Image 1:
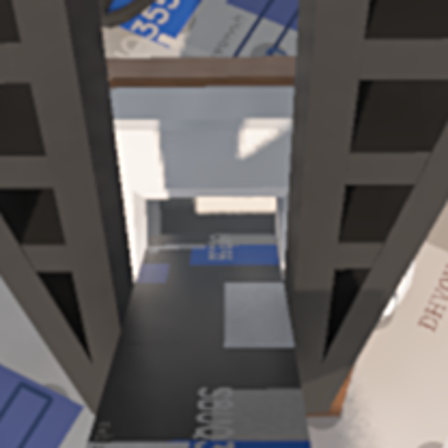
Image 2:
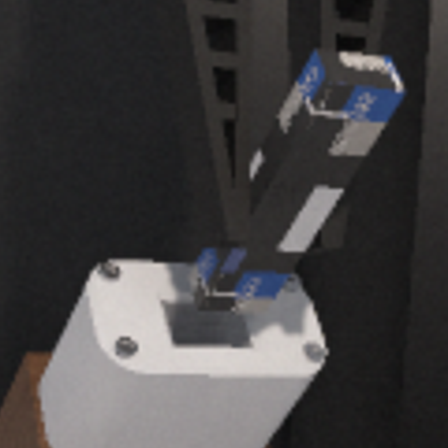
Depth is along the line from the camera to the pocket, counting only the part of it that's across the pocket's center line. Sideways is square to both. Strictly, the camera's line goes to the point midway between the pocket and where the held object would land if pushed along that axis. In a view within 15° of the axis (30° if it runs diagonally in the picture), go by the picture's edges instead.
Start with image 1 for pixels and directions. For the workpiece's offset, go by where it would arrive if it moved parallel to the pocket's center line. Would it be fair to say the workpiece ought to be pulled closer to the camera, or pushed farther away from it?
pulled

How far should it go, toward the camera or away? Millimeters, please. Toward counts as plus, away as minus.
+0.8 mm

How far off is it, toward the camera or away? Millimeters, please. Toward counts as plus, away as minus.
-0.8 mm
